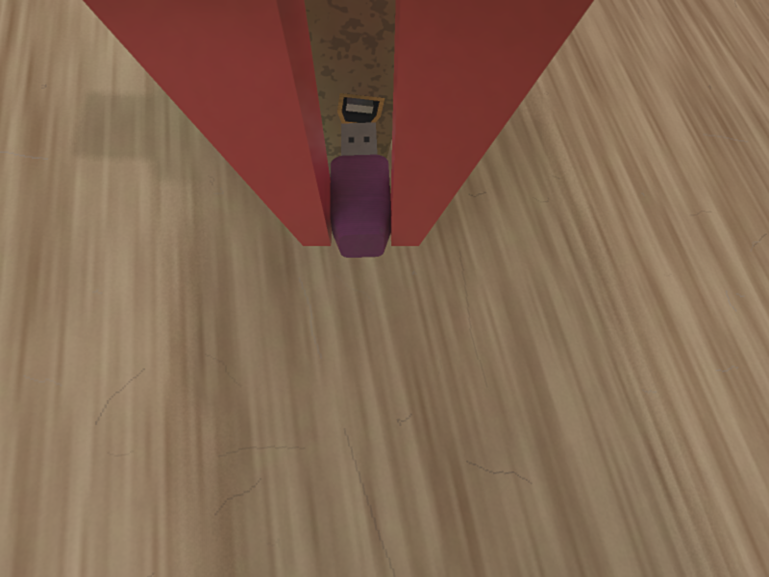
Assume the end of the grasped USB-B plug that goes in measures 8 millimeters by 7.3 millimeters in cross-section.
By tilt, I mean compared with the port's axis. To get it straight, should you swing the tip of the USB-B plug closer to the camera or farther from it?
closer
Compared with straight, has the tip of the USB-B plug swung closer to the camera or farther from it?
farther
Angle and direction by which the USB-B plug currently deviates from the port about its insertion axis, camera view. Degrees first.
10° counterclockwise
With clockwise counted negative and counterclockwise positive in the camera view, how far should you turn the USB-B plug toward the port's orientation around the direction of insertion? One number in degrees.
-10°
